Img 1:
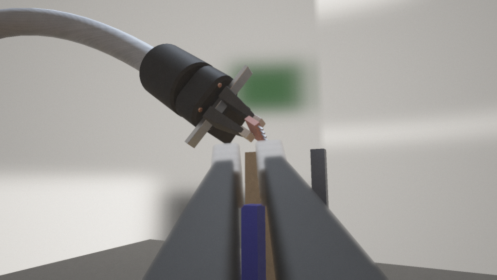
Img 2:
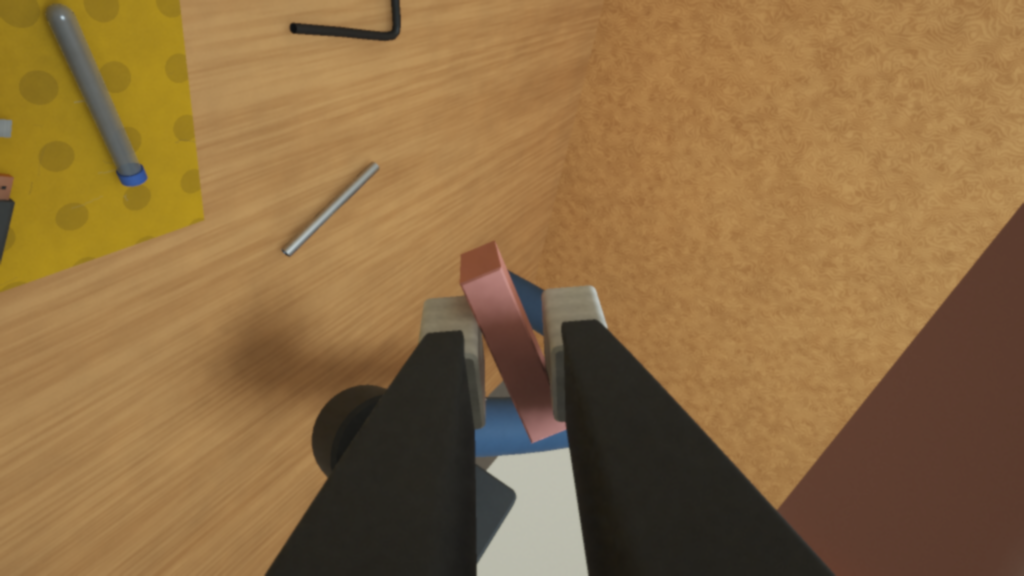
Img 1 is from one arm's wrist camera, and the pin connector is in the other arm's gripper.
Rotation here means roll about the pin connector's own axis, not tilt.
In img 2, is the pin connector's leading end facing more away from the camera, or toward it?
away
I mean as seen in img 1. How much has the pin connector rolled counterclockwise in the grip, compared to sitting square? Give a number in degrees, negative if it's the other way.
-17.7
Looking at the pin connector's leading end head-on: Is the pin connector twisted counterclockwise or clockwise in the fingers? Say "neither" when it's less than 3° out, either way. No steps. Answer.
clockwise
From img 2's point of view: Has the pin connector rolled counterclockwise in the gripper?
yes
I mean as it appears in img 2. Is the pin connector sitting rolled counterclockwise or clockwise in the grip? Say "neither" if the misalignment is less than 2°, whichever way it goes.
counterclockwise
